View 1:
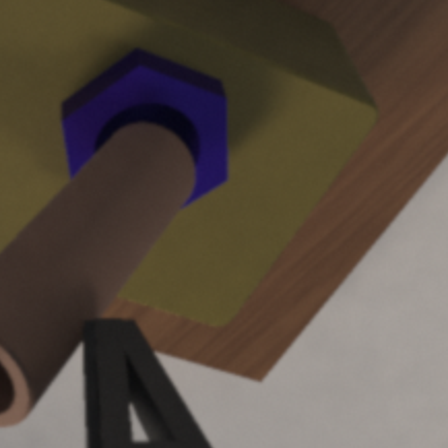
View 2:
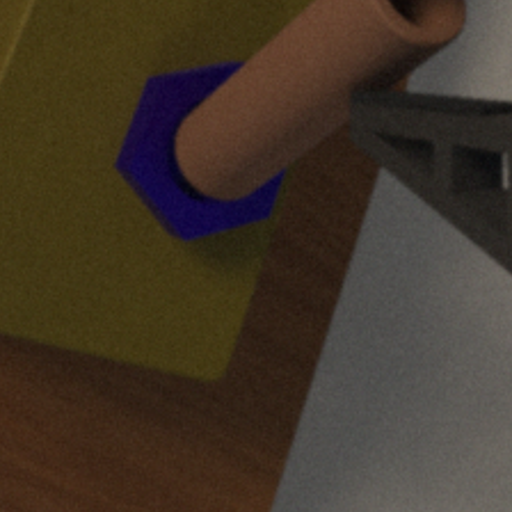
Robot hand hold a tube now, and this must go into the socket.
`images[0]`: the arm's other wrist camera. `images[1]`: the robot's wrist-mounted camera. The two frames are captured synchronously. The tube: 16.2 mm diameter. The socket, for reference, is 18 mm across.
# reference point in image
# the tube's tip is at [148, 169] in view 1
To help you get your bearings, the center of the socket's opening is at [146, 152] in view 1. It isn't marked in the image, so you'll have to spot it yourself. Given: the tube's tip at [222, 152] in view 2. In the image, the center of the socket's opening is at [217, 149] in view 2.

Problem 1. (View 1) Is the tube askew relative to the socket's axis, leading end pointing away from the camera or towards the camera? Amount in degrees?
away, 10°
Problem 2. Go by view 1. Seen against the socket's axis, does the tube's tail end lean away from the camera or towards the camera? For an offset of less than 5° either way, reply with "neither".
towards
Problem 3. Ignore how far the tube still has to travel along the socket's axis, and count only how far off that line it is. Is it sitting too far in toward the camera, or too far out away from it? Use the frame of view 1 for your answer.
Too far out away from it
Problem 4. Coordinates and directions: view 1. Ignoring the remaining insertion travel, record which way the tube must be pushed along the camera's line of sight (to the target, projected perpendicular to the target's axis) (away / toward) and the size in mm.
Toward, 1.0 mm
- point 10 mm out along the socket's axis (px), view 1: [151, 185]
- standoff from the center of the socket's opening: 3.8 mm
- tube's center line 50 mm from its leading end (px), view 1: [2, 343]
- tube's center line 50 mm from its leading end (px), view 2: [388, 14]
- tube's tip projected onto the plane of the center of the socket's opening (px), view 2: [212, 150]
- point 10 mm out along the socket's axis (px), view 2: [244, 155]
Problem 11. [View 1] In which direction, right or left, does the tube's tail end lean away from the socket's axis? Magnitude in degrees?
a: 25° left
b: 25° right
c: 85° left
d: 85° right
a
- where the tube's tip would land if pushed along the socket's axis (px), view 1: [146, 157]
